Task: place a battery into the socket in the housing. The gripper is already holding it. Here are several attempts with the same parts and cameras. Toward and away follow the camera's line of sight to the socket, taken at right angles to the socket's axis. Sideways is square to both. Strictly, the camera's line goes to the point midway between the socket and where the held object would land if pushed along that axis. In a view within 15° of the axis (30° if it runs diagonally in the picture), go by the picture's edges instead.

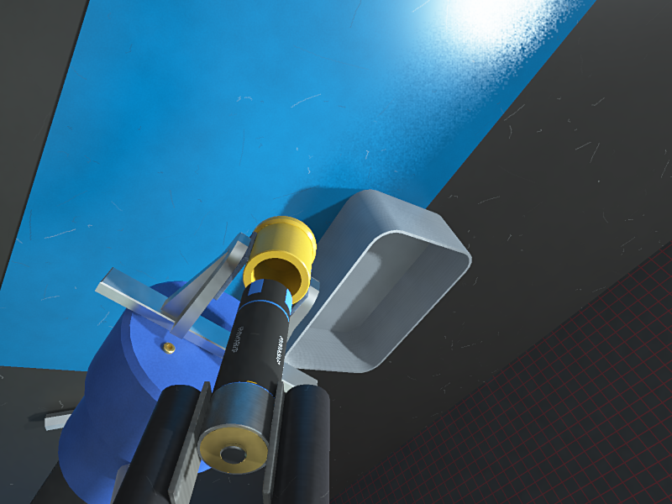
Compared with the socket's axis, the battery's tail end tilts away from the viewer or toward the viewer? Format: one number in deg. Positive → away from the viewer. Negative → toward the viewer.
0
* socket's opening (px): (276, 279)
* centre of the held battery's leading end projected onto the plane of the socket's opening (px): (269, 288)
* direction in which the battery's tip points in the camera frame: [-0.01, -0.48, 0.88]

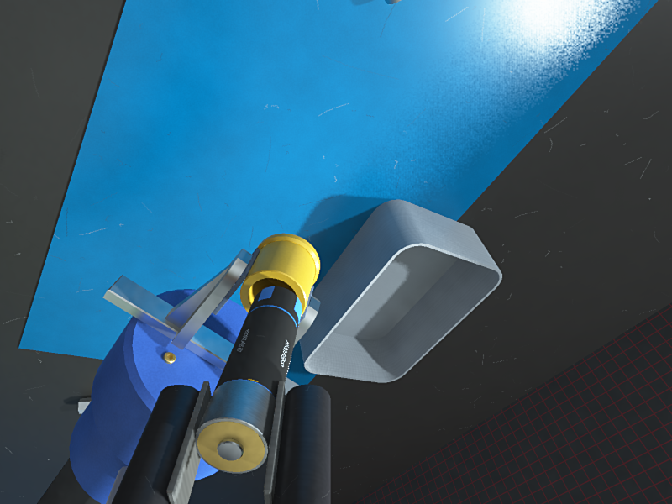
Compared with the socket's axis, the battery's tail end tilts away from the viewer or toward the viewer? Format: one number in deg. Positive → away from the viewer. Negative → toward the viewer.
-5
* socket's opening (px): (272, 299)
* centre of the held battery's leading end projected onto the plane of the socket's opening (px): (279, 302)
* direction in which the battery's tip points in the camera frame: [0.06, -0.41, 0.91]

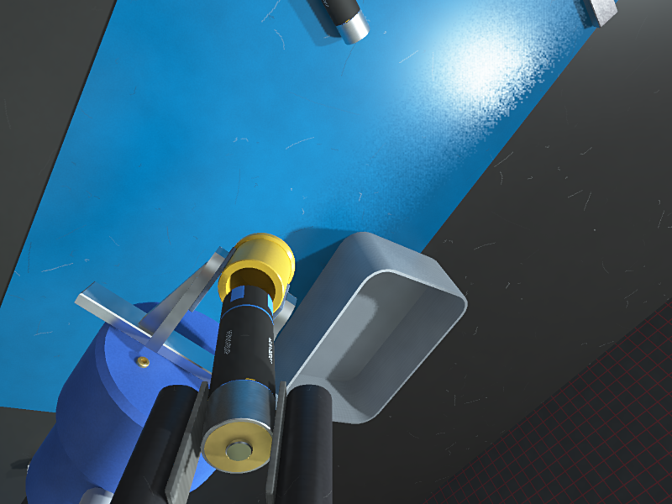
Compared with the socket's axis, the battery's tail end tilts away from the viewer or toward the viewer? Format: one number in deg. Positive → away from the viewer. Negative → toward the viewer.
0
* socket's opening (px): (250, 290)
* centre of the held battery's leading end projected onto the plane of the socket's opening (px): (251, 297)
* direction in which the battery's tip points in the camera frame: [-0.14, -0.42, 0.90]

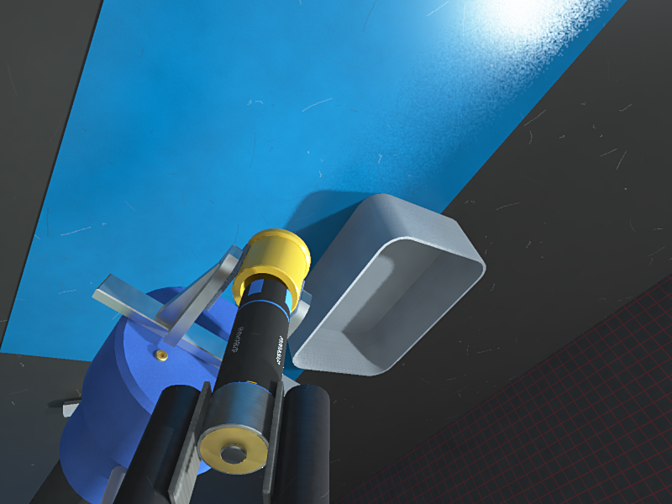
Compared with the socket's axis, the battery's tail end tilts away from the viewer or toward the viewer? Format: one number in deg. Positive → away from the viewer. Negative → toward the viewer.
-2
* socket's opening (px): (265, 294)
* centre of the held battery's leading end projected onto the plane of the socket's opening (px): (269, 292)
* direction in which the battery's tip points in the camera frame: [-0.01, -0.48, 0.88]

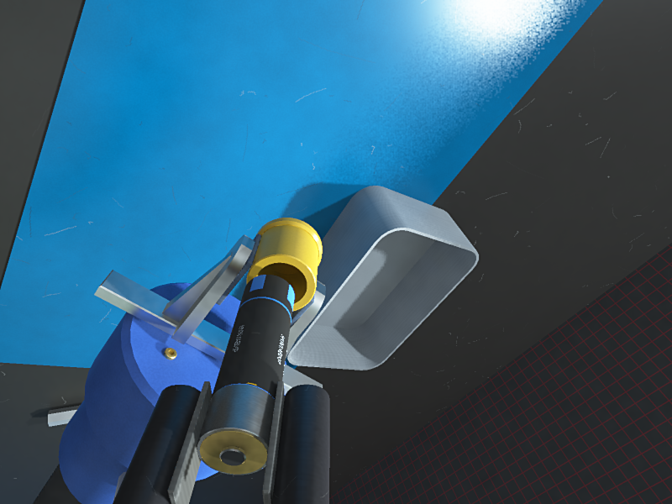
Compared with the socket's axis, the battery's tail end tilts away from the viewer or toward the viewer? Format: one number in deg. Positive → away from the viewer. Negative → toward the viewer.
+2
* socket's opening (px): (281, 284)
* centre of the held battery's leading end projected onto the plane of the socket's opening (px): (270, 292)
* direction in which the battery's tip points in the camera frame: [0.01, -0.52, 0.86]

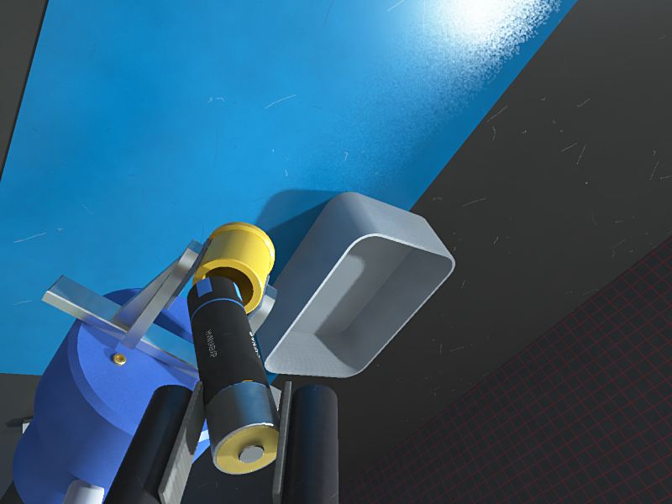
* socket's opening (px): (227, 289)
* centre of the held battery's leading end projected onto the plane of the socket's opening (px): (215, 292)
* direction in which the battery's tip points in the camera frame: [-0.35, -0.50, 0.79]

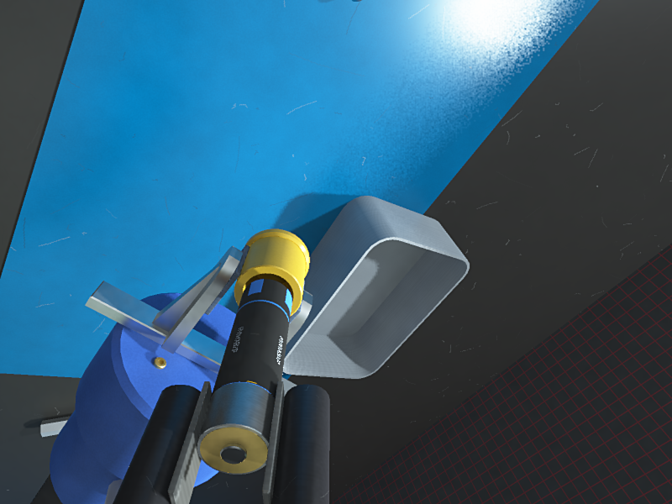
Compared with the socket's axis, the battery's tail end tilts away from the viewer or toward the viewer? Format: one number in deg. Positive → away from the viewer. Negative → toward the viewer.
0
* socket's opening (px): (268, 294)
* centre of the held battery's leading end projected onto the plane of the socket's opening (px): (268, 294)
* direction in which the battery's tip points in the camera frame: [-0.01, -0.48, 0.88]

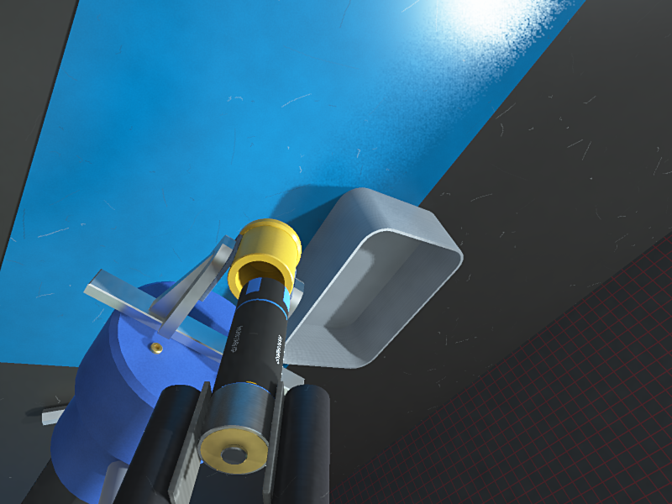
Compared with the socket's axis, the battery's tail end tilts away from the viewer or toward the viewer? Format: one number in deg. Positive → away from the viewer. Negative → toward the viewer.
0
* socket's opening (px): (260, 282)
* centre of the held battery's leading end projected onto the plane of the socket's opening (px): (268, 282)
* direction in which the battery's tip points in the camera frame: [-0.02, -0.49, 0.87]
